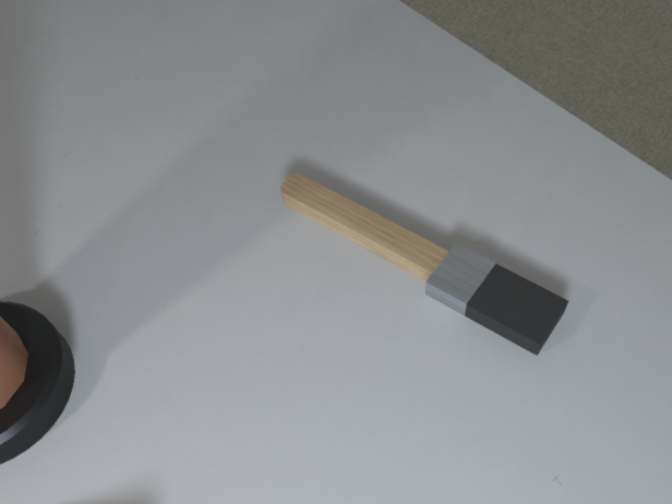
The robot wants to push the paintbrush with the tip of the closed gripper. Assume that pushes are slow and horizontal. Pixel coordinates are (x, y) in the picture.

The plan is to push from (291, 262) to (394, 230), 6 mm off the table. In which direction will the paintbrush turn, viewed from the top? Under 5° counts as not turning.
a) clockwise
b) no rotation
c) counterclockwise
a
